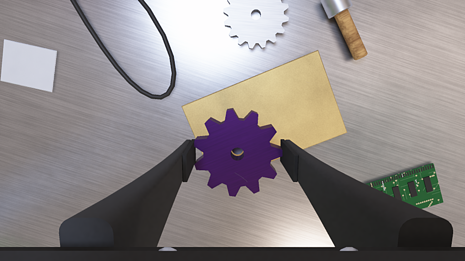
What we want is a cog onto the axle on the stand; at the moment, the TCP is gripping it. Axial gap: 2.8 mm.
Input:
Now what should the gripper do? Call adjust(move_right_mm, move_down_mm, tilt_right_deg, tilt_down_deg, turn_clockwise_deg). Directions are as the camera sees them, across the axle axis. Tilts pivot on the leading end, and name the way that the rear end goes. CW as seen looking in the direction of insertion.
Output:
adjust(0.0, 0.0, 0, 0, 0)
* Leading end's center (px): (237, 149)
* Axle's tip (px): (237, 148)
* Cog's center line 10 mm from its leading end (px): (237, 153)
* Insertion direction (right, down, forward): [0.03, -0.16, 0.99]
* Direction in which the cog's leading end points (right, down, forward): [0.03, -0.15, 0.99]
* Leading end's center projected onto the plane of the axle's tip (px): (237, 148)
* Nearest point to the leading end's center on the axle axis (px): (237, 149)
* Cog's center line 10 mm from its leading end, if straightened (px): (237, 153)
